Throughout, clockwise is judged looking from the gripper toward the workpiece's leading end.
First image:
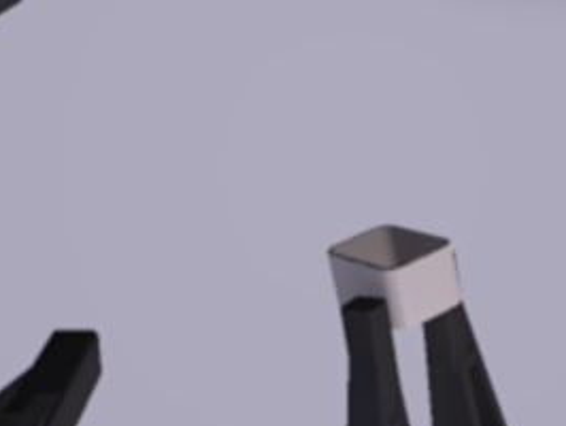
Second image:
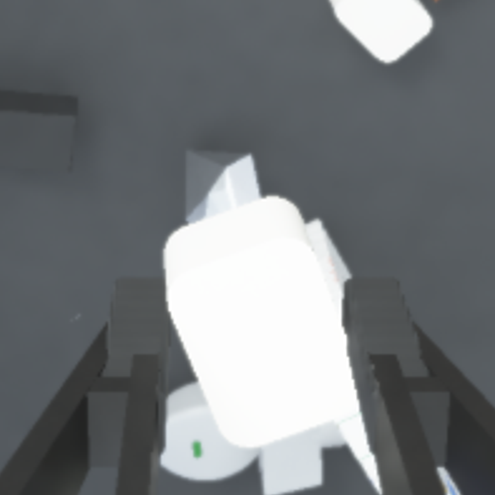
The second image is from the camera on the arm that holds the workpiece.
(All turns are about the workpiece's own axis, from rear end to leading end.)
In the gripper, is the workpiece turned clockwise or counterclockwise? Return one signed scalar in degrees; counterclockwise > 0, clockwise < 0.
20
